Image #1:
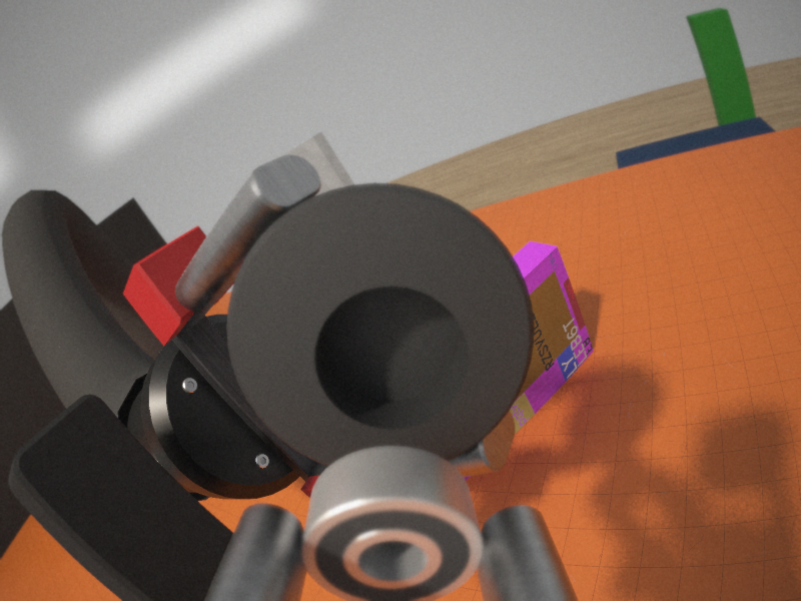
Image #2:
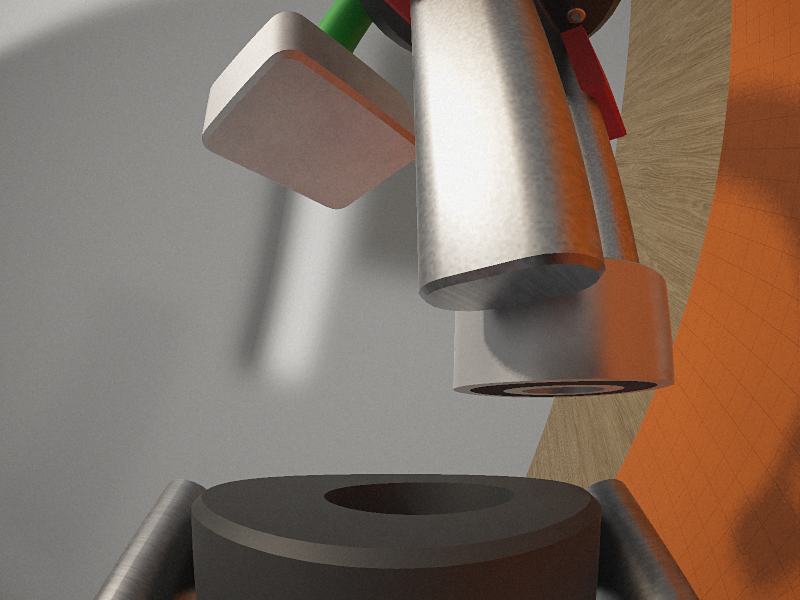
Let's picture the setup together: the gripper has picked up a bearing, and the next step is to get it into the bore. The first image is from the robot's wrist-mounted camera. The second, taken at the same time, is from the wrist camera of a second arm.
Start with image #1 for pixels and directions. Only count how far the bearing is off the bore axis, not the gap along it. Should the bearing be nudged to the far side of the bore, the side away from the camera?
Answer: No
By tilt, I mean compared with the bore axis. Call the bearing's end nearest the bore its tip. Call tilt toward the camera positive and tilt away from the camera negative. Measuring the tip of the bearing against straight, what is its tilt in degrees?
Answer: +3°
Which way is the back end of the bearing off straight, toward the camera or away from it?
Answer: Away from the camera, by 3°.
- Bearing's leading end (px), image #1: (390, 508)
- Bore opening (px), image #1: (391, 362)
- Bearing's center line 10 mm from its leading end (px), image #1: (392, 549)
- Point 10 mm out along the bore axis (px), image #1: (390, 384)
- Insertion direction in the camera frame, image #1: [0.00, -0.24, 0.97]
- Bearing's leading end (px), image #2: (563, 390)
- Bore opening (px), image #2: (419, 495)
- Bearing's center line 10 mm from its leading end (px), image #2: (562, 315)
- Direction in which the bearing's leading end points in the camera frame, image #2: [-0.06, 0.96, -0.28]
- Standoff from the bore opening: 15 mm
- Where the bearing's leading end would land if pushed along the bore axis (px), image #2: (566, 503)
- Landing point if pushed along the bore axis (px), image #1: (391, 462)
